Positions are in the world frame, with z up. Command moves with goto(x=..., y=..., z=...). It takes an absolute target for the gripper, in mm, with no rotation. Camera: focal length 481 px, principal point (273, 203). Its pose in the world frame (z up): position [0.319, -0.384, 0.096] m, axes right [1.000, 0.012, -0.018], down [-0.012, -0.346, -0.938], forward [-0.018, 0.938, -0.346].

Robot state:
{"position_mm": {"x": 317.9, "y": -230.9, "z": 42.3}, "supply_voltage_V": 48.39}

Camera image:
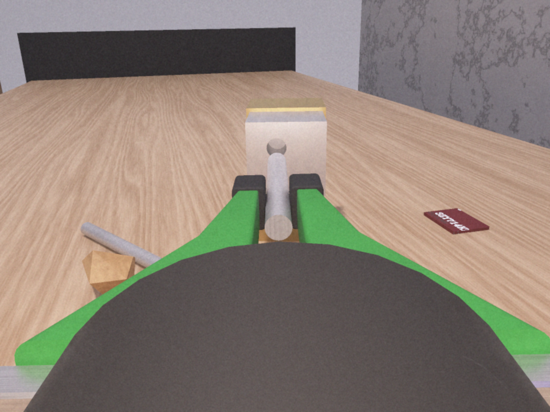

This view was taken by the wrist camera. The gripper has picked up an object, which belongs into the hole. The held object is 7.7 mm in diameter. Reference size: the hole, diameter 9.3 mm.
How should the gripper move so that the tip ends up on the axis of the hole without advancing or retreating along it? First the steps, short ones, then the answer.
Now at {"x": 317.9, "y": -230.9, "z": 42.3}
Move by {"x": -0.6, "y": 0.0, "z": 0.8}
x: 317.9 - 0.6 = 317.3
y: -230.9 + 0.0 = -230.9
z: 42.3 + 0.8 = 43.1
=> goto(x=317.3, y=-230.9, z=43.1)
